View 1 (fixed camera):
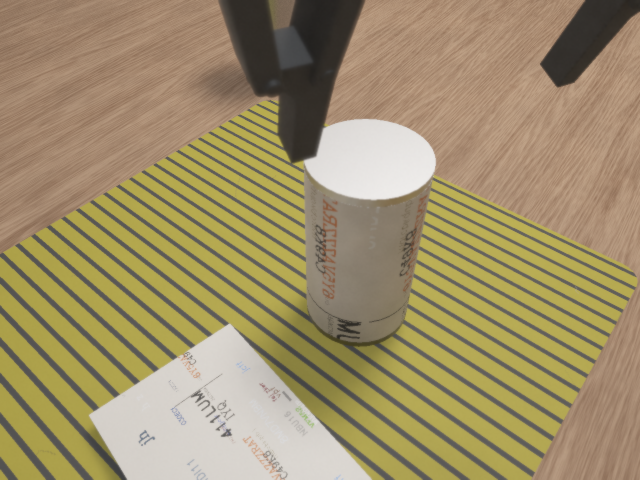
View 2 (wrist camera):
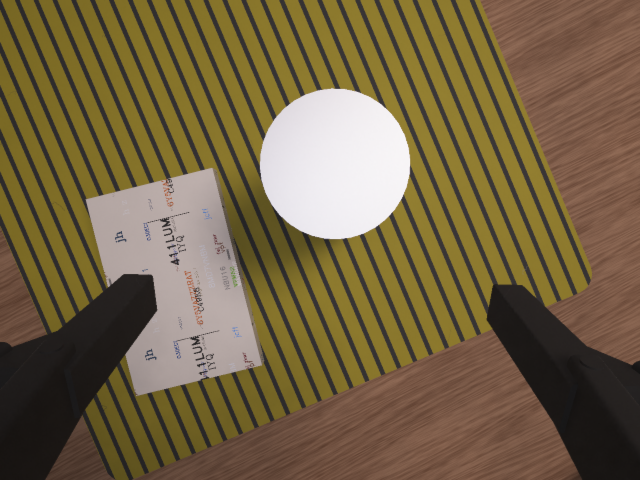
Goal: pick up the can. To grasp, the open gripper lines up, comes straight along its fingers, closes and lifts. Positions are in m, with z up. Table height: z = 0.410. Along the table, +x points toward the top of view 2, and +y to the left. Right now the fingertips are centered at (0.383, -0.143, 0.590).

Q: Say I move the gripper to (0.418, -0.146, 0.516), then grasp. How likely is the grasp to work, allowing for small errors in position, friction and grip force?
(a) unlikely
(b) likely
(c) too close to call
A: b

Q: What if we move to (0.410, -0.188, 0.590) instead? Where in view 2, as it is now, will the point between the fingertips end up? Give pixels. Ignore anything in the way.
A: (468, 210)

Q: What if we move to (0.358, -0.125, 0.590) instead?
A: (262, 378)

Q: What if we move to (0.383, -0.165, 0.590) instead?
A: (393, 298)

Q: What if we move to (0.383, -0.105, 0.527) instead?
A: (237, 276)

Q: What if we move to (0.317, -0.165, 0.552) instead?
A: (376, 449)

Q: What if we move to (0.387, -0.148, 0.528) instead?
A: (332, 269)

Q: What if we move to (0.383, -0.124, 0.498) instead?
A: (286, 272)

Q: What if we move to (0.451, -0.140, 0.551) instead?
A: (315, 112)
